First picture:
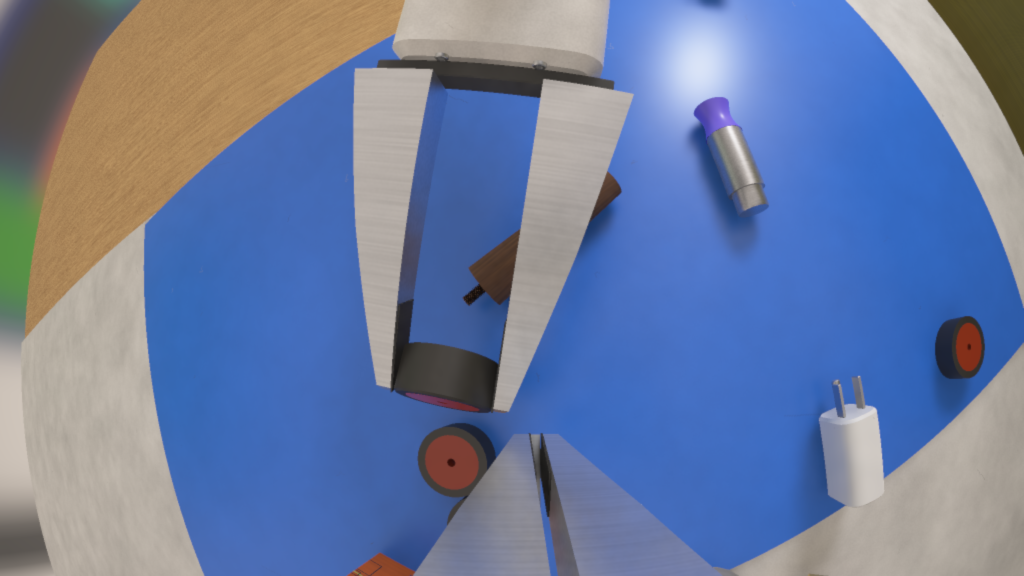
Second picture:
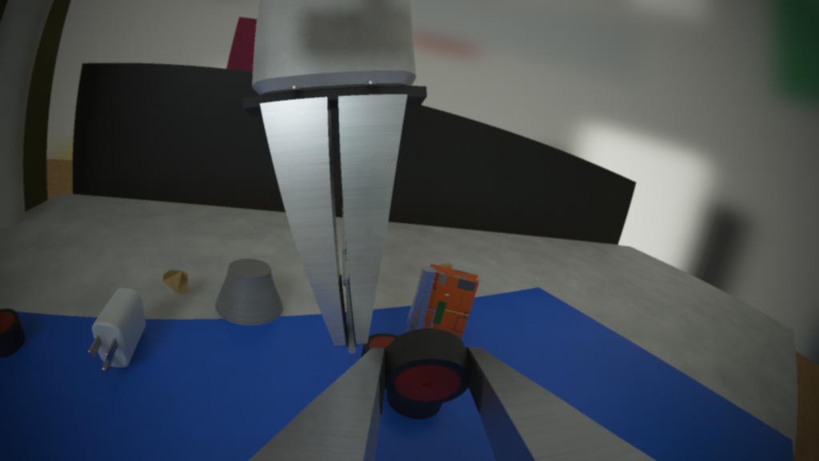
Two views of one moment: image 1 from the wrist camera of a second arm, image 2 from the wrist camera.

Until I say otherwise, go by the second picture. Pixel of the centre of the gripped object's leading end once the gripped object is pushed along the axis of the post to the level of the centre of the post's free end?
(421, 336)
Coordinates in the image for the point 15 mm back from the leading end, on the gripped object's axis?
(427, 380)
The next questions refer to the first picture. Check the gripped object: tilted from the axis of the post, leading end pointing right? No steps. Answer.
No
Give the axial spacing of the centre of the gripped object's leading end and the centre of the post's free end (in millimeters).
10.7 mm
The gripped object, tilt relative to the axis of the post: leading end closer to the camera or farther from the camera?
Farther
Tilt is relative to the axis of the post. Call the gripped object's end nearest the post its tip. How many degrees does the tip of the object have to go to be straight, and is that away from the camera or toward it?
3°, toward the camera
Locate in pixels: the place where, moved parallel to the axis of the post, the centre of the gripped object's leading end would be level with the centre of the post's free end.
(441, 431)
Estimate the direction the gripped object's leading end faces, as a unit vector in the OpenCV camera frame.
[-0.17, 0.91, -0.39]
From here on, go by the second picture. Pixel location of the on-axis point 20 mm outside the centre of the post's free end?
(354, 385)
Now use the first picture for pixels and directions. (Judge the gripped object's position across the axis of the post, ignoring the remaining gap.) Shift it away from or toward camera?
Away
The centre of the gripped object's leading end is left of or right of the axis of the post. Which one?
Left
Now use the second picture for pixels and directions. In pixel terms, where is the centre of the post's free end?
(352, 351)
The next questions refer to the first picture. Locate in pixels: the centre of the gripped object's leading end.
(442, 402)
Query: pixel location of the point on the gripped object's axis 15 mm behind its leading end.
(450, 363)
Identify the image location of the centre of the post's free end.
(535, 434)
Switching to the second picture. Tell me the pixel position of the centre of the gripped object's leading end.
(426, 353)
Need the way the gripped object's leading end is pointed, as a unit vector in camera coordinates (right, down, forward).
[0.00, -0.50, 0.87]
